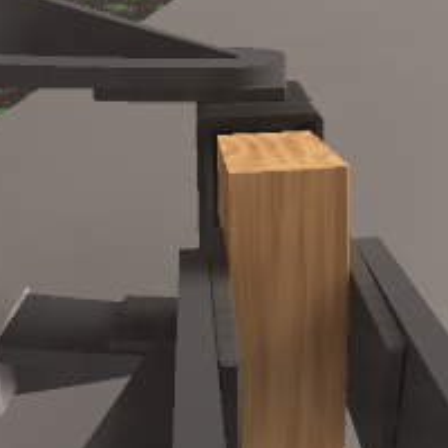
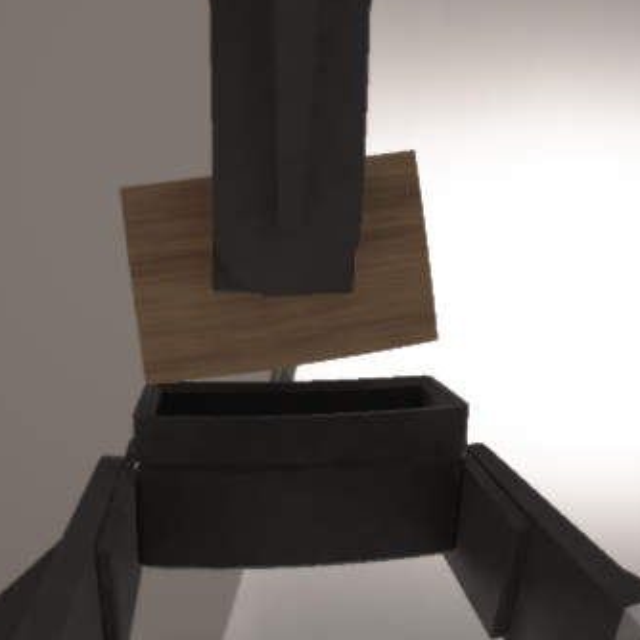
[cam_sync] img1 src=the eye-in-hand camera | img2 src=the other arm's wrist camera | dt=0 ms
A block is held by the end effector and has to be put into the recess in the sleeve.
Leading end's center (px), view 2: (290, 356)
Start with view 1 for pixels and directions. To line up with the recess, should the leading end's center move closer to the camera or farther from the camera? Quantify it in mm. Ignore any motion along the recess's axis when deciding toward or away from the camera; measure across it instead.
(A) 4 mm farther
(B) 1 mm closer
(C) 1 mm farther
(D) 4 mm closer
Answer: C
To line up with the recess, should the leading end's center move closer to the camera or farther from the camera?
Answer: Farther
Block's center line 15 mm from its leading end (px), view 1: (278, 298)
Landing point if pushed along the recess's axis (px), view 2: (289, 397)
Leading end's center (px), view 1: (265, 262)
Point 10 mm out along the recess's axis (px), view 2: (300, 330)
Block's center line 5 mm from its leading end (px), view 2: (286, 322)
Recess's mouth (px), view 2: (299, 397)
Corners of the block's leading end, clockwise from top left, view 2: (155, 363), (411, 326), (439, 341), (145, 385)
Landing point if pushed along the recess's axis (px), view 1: (262, 245)
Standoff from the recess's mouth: 6 mm
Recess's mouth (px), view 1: (261, 253)
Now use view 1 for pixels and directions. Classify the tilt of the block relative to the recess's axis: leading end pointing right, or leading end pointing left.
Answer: Left
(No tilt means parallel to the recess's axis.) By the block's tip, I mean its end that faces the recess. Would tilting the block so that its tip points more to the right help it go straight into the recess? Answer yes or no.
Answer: yes
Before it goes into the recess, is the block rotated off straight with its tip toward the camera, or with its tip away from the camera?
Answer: It's rotated with its tip away from the camera.
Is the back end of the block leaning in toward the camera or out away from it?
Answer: toward
